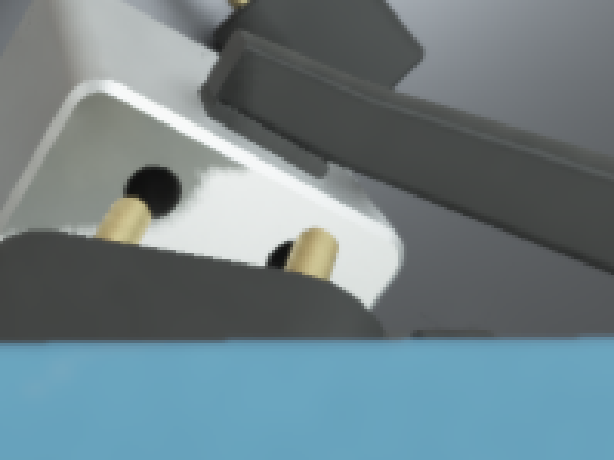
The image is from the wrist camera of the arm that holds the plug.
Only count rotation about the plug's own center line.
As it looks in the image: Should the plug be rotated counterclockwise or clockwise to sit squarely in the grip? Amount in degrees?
Counterclockwise, 2°

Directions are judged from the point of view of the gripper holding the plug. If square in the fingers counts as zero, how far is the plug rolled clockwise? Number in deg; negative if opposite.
+2
